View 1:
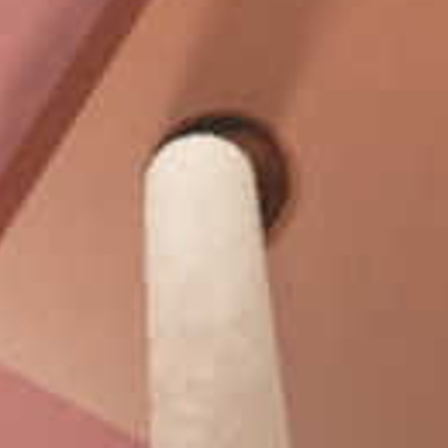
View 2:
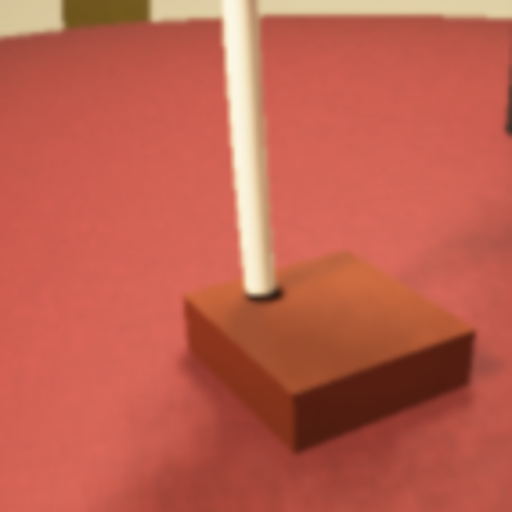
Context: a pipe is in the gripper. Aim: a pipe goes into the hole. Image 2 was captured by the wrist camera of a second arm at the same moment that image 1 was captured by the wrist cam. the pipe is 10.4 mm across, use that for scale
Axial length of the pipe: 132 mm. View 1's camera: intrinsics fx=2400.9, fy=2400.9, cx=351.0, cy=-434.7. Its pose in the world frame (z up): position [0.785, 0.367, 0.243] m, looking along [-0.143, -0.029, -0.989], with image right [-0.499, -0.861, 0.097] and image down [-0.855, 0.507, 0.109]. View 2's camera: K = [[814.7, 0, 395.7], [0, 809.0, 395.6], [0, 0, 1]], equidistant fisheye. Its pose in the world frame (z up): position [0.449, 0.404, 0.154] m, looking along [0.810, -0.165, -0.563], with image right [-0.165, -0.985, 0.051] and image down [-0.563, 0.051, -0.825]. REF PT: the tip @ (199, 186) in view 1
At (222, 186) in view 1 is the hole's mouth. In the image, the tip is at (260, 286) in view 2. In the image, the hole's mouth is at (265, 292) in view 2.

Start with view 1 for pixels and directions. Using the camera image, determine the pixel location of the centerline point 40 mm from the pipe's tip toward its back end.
(218, 420)

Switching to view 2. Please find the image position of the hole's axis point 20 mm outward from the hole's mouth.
(263, 241)

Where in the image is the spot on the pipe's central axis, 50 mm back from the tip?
(250, 157)

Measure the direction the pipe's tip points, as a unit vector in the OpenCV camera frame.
[-0.02, 0.77, 0.64]

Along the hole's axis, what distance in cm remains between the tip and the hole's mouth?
0.18 cm

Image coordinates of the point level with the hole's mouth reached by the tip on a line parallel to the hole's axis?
(260, 290)

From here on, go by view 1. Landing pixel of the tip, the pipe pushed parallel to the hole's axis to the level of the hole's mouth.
(199, 180)

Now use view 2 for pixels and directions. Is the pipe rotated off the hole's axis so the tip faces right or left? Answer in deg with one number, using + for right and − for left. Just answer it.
3

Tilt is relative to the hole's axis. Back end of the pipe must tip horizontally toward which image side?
Right

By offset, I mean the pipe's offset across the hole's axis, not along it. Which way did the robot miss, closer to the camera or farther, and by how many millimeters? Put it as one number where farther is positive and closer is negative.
+1.7 mm

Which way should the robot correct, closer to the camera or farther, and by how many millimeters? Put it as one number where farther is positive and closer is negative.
-1.7 mm

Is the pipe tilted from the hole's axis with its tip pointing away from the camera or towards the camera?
Away

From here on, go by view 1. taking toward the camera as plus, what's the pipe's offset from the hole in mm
+1.0 mm

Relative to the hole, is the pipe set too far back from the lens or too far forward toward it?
Too far forward toward the lens, 1.0 mm.
